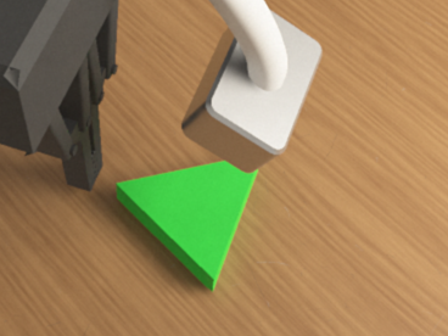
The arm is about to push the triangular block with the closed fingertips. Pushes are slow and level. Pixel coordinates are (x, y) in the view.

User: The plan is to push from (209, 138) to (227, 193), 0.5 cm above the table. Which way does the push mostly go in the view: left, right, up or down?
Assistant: down

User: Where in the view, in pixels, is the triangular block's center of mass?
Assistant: (196, 210)

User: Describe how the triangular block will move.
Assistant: It slides, and turns clockwise by about 30° (seen from above).
